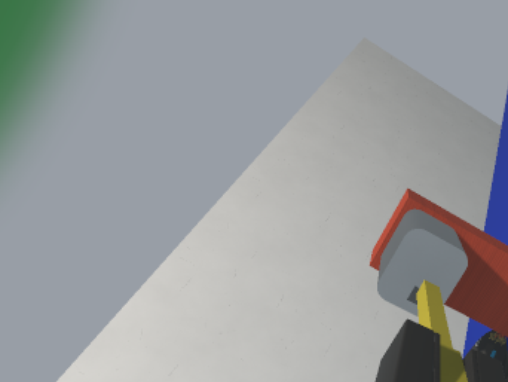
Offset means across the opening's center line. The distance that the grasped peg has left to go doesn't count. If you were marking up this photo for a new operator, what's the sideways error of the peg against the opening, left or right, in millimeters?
Right, 4.7 mm
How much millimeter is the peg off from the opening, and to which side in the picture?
4.7 mm to the right
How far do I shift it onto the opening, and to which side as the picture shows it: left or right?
4.7 mm to the left
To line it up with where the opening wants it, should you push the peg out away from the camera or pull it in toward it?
Push out
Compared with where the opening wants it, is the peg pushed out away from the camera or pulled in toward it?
Pulled in
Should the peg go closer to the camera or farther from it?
Farther
